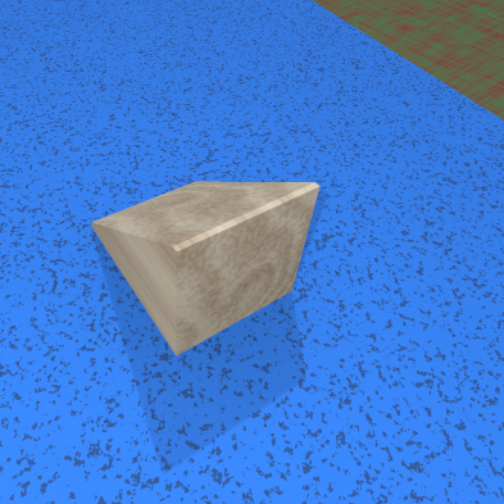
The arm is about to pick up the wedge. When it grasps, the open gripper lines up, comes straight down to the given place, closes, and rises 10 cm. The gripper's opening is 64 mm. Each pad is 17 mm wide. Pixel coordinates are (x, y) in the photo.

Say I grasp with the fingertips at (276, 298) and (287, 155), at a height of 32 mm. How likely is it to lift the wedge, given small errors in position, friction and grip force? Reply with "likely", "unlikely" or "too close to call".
unlikely
